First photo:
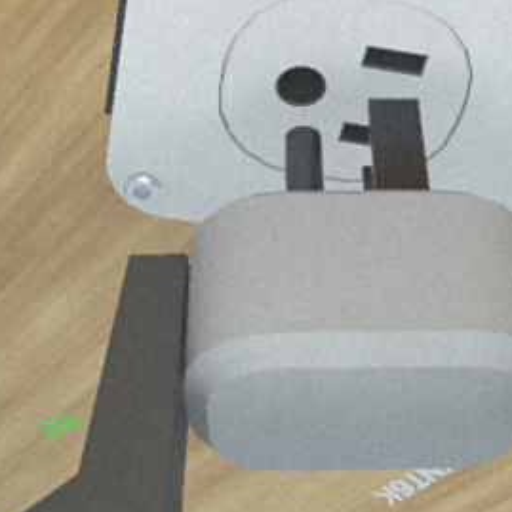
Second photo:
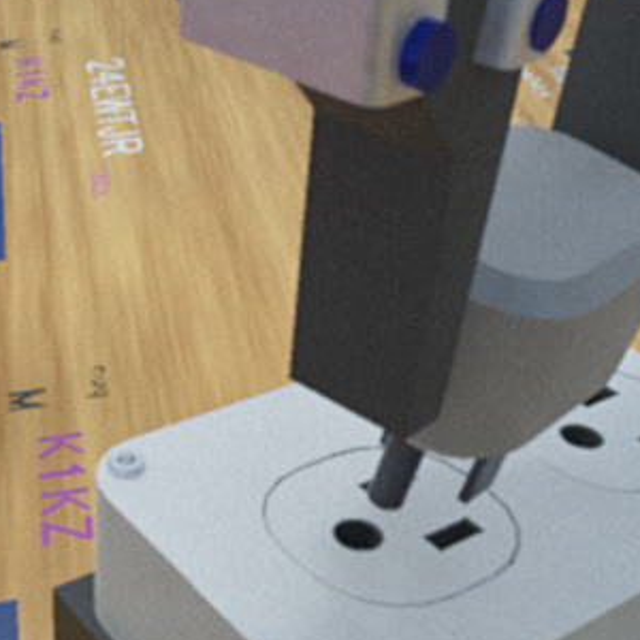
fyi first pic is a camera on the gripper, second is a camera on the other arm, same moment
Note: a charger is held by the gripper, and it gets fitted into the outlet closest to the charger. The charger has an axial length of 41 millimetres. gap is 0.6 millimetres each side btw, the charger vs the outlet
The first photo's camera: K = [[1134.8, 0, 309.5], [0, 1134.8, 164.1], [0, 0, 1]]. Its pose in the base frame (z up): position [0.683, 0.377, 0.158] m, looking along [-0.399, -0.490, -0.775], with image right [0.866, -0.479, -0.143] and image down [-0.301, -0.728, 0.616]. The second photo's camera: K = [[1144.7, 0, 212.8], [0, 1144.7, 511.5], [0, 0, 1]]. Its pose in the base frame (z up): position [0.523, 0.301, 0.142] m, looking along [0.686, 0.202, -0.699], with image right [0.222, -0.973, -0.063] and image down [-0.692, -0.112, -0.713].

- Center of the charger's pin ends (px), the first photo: (348, 134)
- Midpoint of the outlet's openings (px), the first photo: (344, 93)
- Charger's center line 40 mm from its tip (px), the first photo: (367, 416)
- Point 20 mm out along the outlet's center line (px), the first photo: (352, 195)
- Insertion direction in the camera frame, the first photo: [-0.02, -0.65, 0.76]
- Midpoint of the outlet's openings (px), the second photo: (391, 519)
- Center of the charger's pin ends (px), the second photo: (411, 481)
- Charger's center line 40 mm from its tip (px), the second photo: (531, 200)
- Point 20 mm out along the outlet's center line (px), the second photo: (420, 390)
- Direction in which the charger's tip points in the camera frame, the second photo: [-0.19, 0.70, 0.69]
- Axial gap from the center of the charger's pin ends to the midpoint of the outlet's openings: 6.9 mm
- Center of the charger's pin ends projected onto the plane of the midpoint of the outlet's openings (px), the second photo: (401, 523)
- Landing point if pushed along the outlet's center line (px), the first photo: (346, 101)

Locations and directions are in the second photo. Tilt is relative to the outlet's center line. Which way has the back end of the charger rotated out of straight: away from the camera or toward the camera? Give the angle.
Toward the camera, 4°

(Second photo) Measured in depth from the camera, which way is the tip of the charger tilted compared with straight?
Away from the camera

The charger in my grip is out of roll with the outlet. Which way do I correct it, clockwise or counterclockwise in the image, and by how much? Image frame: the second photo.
Clockwise, by 11°.

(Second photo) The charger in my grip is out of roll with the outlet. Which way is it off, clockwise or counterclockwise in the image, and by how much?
Counterclockwise, by 11°.
